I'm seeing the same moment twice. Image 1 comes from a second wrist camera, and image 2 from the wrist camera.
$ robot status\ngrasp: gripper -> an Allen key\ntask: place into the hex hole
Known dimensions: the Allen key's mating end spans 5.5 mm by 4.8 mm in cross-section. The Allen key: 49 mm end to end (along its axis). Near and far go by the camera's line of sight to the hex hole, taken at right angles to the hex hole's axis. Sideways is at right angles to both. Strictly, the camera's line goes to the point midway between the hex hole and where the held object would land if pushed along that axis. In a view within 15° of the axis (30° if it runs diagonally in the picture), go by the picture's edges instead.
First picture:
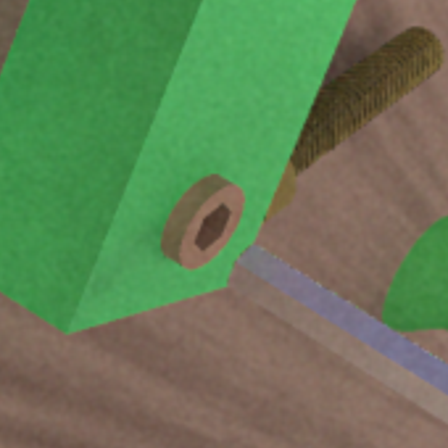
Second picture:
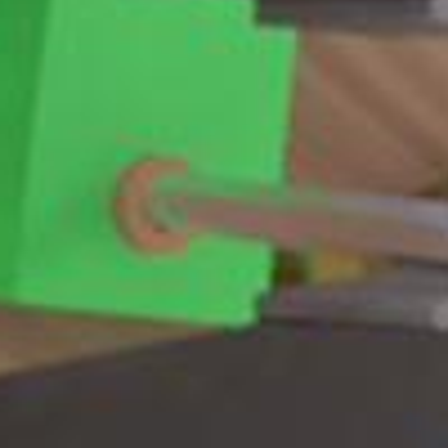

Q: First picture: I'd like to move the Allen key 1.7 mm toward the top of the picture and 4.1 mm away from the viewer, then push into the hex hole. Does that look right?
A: No. Tilt the Allen key's rear end 4° toward the viewer, pivoting on its leading end. Roll it 9° clockwise, as seen from its rear end. Then make that move, and push it straight in.
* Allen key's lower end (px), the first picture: (242, 264)
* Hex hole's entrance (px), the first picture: (212, 227)
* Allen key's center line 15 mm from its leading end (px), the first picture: (361, 338)
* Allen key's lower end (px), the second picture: (164, 200)
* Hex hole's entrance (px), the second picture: (165, 205)
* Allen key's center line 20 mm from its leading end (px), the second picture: (291, 217)
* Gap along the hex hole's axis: 7.1 mm
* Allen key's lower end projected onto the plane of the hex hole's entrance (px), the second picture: (128, 198)
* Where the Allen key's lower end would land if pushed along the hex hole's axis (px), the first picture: (188, 232)
